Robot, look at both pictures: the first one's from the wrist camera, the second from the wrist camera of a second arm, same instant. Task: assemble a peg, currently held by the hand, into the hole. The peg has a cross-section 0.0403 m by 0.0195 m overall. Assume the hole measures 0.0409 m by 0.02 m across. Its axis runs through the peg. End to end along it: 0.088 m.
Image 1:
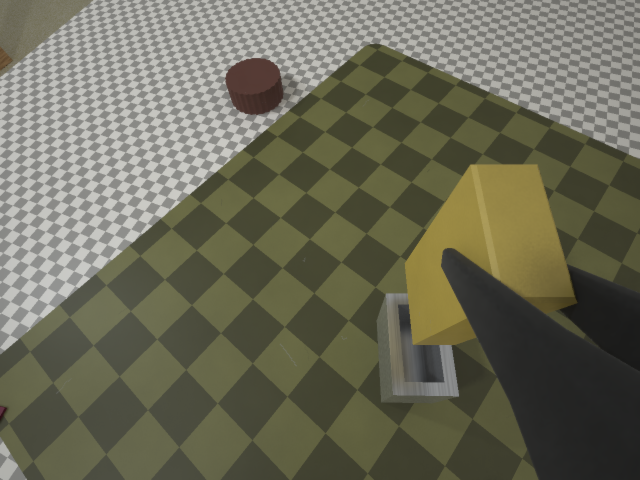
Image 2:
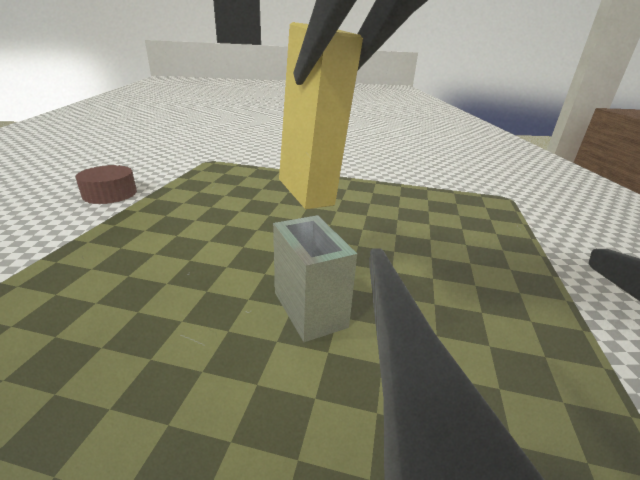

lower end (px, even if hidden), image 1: [427, 302]
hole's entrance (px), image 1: [419, 341]
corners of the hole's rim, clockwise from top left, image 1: [397, 304], [433, 304], [444, 382], [404, 381]
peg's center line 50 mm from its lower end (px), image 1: [466, 271]
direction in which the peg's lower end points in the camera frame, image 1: [0.00, 0.39, 0.92]
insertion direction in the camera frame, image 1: [0.05, 0.47, 0.88]
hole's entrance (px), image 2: [312, 237]
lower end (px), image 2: [305, 193]
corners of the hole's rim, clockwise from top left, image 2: [285, 225], [313, 220], [342, 250], [311, 257]
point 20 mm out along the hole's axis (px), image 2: [313, 208]
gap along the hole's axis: 24.1 mm
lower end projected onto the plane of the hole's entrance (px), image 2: [304, 227]
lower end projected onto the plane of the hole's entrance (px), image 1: [418, 316]
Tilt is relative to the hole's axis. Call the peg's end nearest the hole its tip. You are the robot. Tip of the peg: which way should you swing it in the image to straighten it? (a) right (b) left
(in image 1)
a
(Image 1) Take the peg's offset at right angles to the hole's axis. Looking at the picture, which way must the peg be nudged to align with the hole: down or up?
Down
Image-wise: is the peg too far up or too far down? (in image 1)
Too far up
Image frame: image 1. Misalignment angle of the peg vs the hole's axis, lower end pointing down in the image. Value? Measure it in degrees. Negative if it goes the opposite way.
-5
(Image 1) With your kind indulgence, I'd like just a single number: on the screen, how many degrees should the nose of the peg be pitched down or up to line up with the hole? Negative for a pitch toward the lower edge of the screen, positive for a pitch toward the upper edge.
-5°
